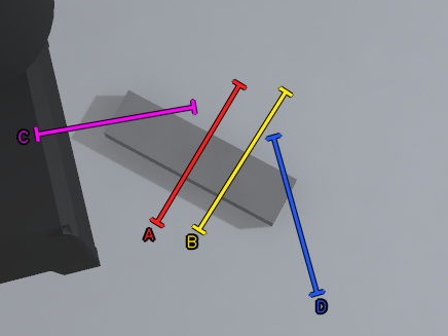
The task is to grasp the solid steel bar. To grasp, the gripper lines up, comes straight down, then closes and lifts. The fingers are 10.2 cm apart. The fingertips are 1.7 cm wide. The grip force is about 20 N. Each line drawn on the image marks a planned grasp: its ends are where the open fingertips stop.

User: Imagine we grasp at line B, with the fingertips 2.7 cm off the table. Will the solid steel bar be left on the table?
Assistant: Yes.
